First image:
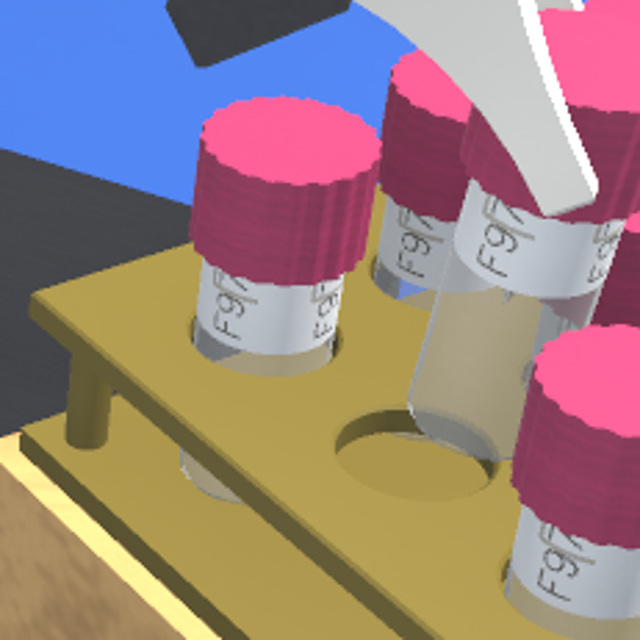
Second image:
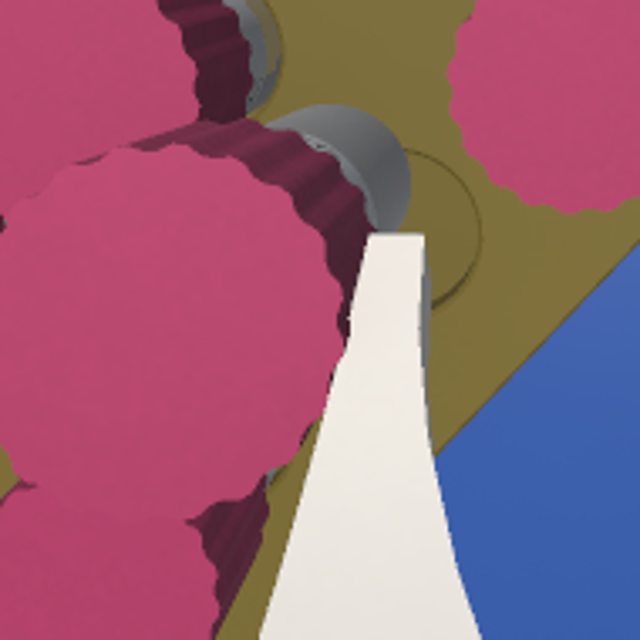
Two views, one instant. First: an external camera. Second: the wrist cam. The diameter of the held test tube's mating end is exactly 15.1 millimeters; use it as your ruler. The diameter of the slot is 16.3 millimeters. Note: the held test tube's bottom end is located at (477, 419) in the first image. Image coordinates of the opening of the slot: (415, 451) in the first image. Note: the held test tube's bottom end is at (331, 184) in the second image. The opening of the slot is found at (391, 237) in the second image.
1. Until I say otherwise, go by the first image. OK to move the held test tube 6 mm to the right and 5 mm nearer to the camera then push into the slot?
Not yet. That move goes the wrong way. Tilt the held test tube's rear end 4.8° to the left, pivoting on its leading end. Shift the held test tube 6 mm to the left and 5 mm nearer to the camera. Then slide it straight in.
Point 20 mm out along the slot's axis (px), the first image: (446, 288)
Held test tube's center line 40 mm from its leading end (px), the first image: (583, 87)
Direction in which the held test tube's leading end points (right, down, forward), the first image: [-0.07, 0.75, 0.66]
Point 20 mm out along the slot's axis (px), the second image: (345, 319)
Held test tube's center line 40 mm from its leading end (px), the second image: (176, 313)
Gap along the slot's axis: 2 mm
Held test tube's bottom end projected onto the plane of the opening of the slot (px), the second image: (335, 179)
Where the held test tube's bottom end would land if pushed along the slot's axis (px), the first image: (474, 432)

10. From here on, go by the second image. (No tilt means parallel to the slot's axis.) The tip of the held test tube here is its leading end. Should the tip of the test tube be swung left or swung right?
It should be swung right.
